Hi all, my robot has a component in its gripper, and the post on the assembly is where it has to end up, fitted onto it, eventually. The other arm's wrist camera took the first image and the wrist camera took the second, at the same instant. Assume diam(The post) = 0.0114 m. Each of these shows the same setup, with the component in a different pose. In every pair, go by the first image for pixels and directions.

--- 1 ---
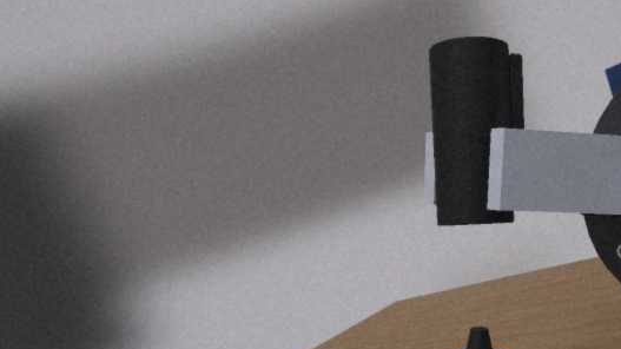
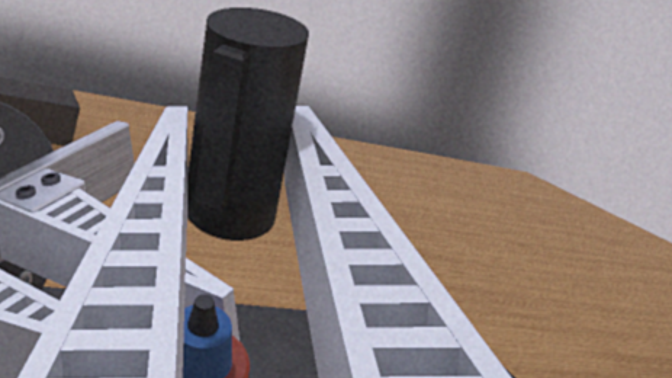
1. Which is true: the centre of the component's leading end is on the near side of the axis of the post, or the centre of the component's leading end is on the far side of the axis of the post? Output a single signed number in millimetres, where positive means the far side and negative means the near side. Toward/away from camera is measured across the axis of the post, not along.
3.3

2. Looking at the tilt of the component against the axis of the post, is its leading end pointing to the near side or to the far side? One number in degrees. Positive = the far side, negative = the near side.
-2
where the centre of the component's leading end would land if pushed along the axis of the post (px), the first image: [475, 324]

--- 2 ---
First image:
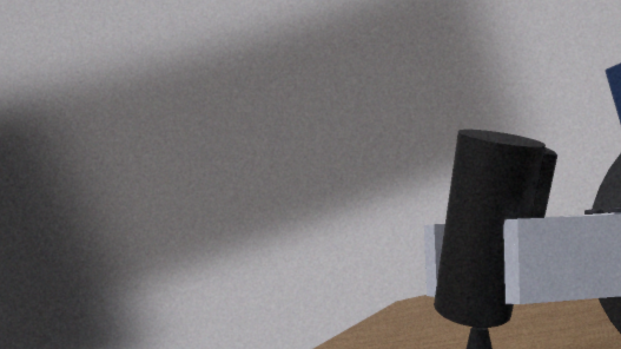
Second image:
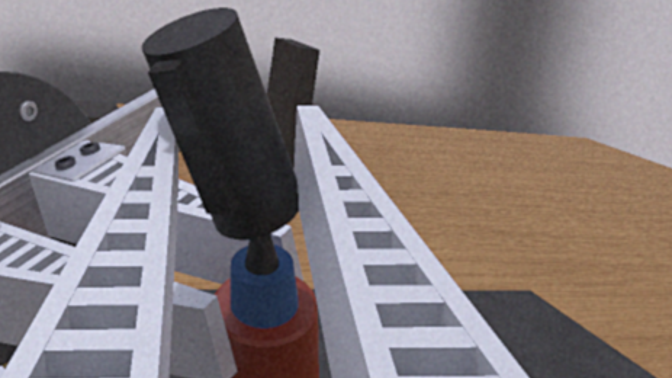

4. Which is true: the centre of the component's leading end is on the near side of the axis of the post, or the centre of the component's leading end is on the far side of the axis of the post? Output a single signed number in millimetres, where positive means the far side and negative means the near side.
-1.2

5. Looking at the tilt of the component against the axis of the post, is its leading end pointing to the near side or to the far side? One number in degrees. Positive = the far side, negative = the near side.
13
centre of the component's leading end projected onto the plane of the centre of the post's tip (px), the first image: [472, 329]
